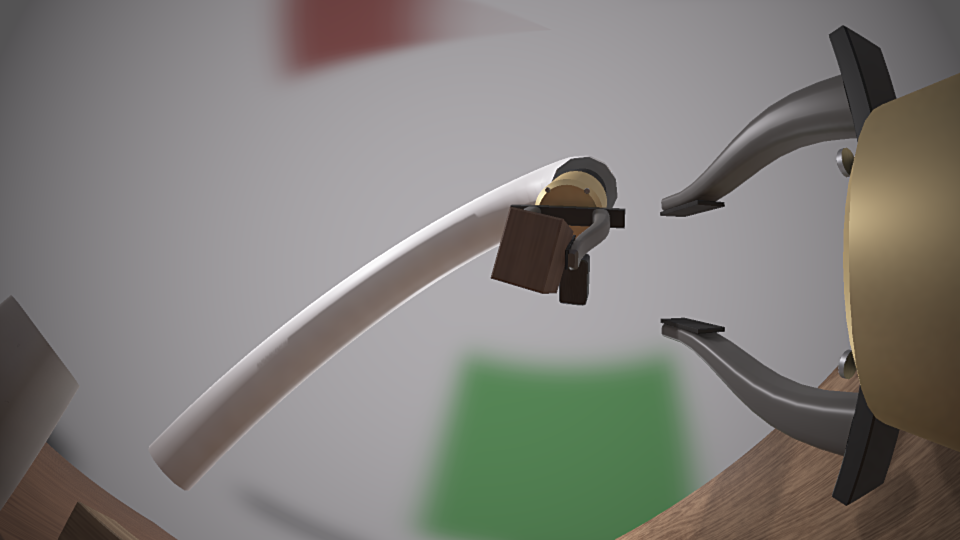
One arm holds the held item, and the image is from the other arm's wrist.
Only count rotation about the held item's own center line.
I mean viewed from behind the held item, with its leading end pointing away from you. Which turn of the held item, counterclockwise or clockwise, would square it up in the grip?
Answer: clockwise
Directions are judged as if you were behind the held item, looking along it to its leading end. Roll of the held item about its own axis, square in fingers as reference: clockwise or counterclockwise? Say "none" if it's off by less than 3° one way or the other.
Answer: counterclockwise
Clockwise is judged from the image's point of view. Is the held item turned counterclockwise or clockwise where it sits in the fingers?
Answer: clockwise
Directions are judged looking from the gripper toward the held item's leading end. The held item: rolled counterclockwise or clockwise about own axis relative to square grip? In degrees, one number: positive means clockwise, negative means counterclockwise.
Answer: -11
